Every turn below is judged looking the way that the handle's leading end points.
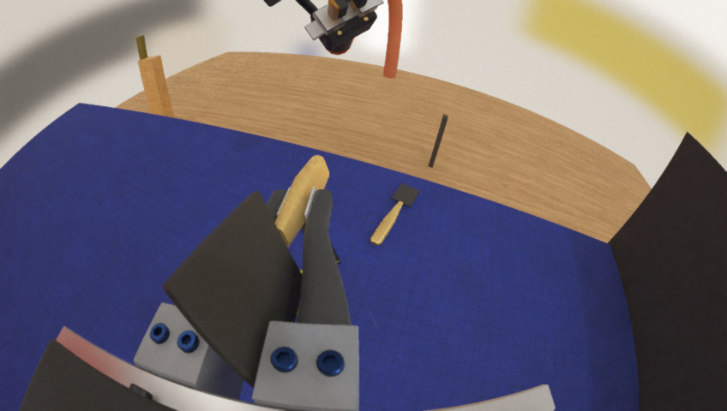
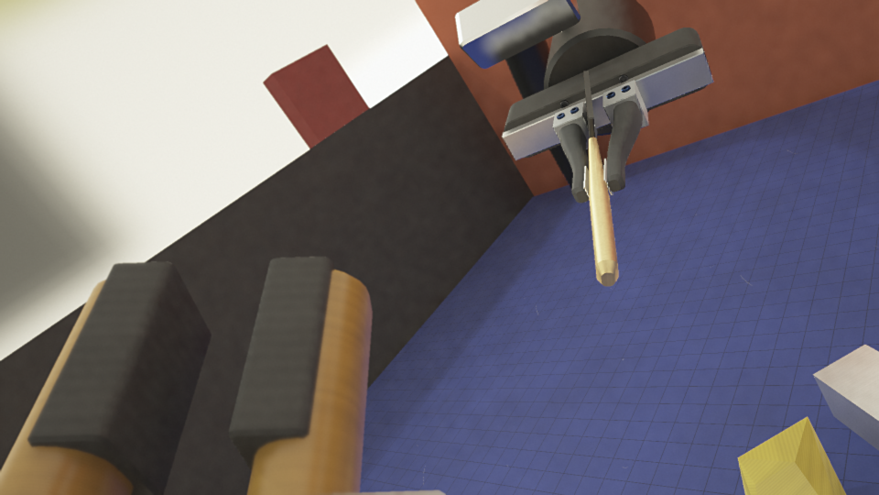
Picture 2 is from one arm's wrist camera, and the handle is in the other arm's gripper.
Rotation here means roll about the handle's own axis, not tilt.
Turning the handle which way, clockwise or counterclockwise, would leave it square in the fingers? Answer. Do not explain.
clockwise
